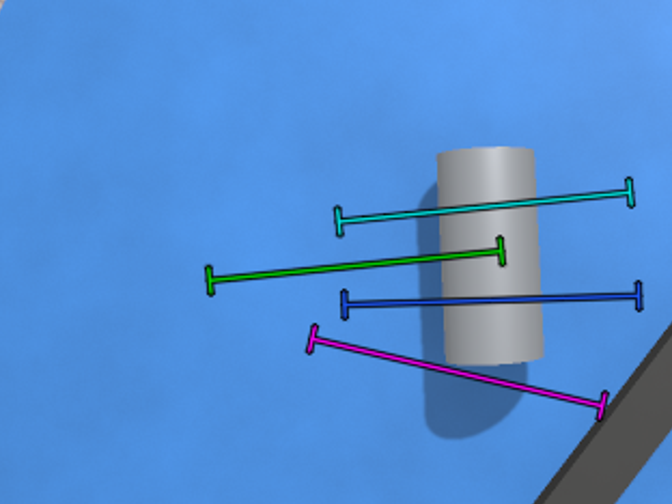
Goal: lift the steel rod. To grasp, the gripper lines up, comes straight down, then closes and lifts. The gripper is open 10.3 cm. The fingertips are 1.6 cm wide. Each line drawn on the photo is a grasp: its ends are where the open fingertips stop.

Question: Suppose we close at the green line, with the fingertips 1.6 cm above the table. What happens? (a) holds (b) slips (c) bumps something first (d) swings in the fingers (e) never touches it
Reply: c
